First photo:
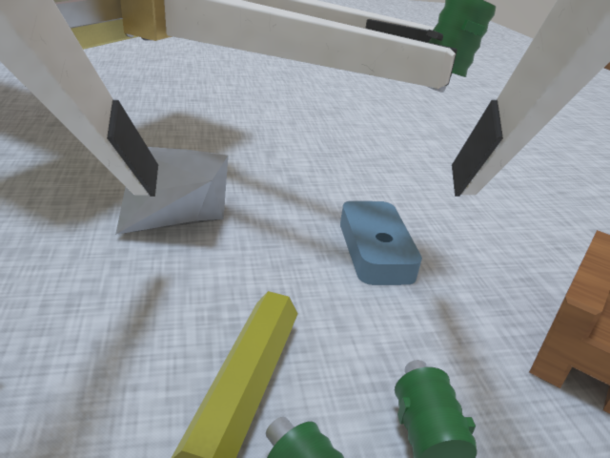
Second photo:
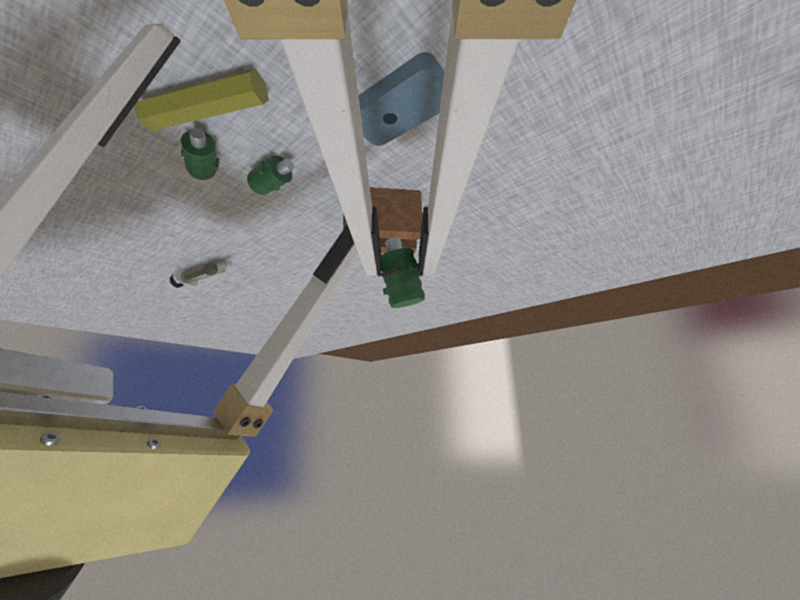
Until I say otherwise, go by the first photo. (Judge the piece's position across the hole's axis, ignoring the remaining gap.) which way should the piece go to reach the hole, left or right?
left

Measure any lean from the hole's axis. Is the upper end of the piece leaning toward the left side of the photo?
No

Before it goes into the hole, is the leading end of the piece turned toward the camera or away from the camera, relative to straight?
toward

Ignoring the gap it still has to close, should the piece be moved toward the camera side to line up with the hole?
No
